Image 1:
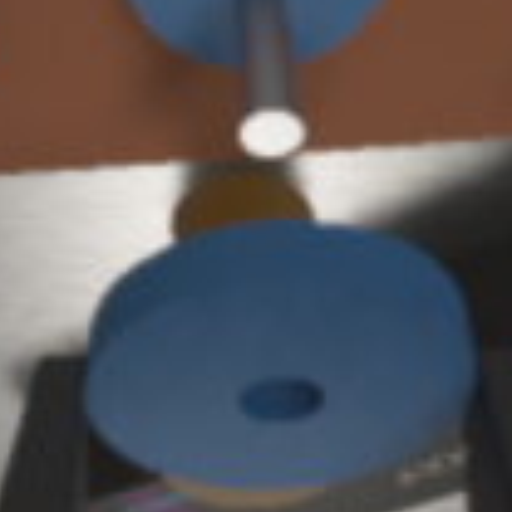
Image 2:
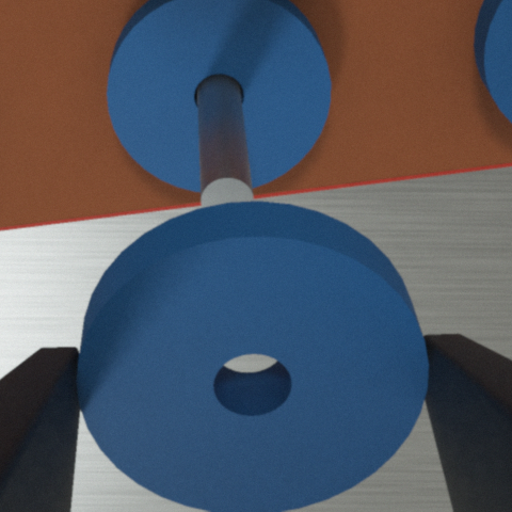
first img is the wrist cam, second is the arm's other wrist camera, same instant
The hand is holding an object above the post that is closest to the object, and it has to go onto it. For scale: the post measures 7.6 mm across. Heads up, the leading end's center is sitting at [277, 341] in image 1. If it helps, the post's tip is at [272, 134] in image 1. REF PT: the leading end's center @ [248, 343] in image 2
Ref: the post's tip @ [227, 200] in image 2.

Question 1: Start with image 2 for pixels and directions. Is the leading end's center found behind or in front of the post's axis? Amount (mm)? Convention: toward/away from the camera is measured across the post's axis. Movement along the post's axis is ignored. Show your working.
Image 2: leading end at [248, 343], post at [227, 200]
Image 1: leading end at [277, 341], post at [272, 134]
Let g be the gap along the axis, d the offset away from image 2's camera, and s the offset to the right in image 2
s ≈ 1.2 mm
In image 2 it looks 16.8 mm out along the axis: 0.51 g + 0.86 d - 0.01 s = 16.8
In image 1 it looks 21.7 mm out along the axis: 0.7 g - 0.72 d - 0.05 s = 21.7
Solving: g = 31.8 mm, d = 0.7 mm
=> 0.7 mm behind
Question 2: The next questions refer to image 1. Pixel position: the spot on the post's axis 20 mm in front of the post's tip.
[282, 257]
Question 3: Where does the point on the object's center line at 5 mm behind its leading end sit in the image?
[280, 380]
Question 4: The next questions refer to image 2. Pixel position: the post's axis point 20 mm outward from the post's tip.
[233, 281]
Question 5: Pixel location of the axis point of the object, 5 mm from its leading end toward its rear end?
[251, 371]
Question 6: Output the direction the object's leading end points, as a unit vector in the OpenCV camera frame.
[-0.01, -0.43, 0.90]
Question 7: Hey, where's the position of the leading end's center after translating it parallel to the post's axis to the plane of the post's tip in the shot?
[235, 203]
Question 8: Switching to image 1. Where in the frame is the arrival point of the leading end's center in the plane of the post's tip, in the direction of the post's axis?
[262, 131]
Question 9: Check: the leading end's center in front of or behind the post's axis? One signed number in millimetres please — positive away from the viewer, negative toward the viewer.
-0.6
